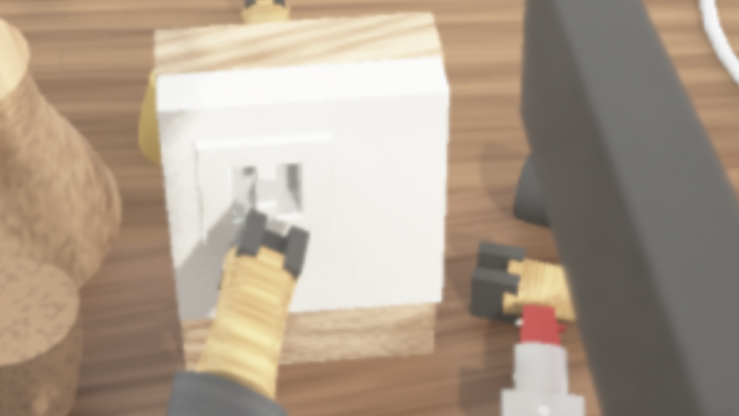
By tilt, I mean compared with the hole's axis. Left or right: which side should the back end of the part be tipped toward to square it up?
Right
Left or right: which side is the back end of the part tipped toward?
Left
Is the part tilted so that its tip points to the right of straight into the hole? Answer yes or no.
yes
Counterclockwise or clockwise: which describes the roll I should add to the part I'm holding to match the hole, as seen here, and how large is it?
Counterclockwise, 23°.
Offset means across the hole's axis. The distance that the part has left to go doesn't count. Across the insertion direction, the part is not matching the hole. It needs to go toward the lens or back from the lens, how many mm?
Toward the lens, 3 mm.
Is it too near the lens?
No
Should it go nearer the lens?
Yes
